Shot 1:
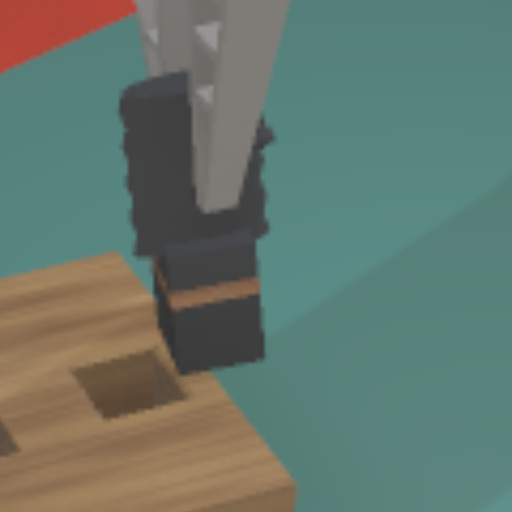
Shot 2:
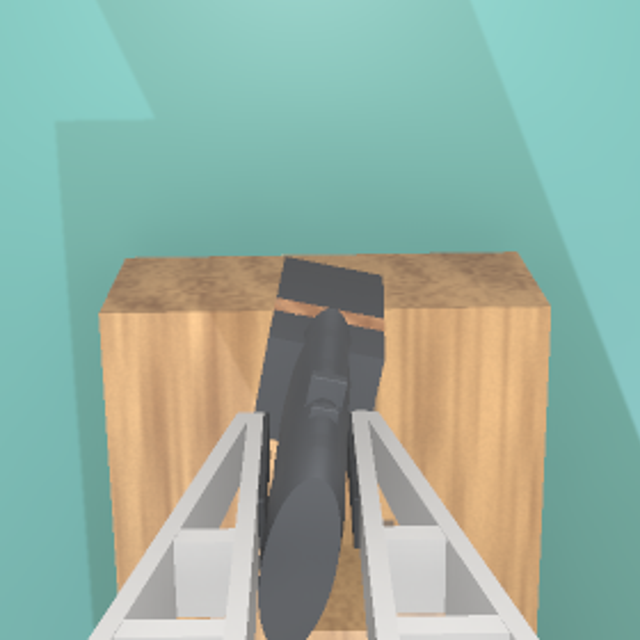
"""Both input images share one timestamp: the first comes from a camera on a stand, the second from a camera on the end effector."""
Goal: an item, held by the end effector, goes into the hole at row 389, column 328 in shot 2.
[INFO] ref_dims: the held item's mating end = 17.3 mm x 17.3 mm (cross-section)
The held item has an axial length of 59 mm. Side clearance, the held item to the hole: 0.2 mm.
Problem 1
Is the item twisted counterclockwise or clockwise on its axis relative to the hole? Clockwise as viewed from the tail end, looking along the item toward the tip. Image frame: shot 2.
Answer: Clockwise
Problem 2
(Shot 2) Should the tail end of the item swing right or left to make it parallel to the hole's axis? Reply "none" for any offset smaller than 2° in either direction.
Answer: Right
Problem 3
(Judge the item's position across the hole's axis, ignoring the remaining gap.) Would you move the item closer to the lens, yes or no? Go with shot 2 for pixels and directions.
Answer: No
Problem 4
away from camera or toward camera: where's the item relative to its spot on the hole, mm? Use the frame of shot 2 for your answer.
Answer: toward camera, 17.8 mm
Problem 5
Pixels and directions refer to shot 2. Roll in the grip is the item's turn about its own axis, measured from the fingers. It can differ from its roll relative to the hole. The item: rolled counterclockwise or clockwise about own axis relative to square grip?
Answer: Clockwise
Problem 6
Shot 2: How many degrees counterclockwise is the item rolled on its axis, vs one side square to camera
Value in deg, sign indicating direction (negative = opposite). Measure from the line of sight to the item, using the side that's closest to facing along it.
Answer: -5
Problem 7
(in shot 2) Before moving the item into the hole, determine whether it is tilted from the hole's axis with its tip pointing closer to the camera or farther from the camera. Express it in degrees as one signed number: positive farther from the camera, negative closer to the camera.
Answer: -4
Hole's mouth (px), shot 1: (128, 380)
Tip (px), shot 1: (211, 345)
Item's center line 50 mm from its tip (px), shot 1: (190, 122)
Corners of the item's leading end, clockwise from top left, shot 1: (160, 331), (241, 315), (263, 360), (180, 376)
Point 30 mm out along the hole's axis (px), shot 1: (129, 252)
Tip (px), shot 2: (325, 307)
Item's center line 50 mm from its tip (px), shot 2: (304, 511)
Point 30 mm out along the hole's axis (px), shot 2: (334, 495)
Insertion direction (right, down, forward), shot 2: [0.00, -0.21, 0.98]
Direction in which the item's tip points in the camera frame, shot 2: [0.08, -0.27, 0.96]
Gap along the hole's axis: 3.0 mm
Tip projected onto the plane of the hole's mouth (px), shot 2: (324, 299)
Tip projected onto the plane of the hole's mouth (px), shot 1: (211, 358)
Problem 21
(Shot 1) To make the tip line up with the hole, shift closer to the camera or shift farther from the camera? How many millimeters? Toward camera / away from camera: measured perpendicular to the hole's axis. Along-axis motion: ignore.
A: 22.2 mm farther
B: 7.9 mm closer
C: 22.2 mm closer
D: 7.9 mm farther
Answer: B
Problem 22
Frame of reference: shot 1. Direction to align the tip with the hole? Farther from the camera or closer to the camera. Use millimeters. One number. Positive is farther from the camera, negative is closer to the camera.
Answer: -7.9
